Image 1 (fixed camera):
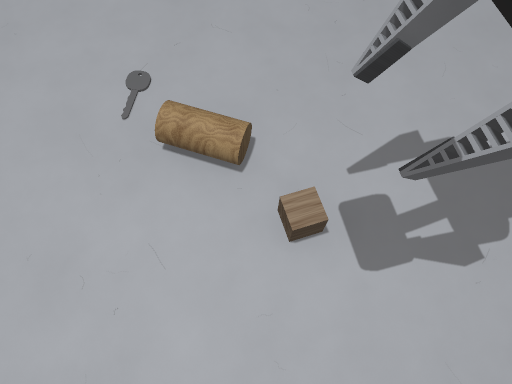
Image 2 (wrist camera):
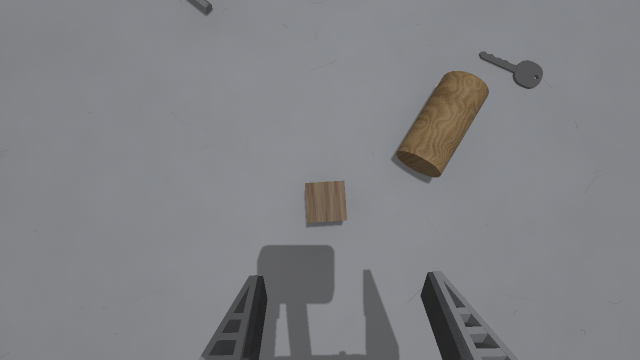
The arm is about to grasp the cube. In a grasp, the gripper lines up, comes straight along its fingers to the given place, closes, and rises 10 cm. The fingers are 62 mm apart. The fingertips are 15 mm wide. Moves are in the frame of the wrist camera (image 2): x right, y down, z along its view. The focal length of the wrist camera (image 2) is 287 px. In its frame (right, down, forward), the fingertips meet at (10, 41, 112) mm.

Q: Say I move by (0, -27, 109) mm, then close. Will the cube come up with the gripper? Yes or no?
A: Yes
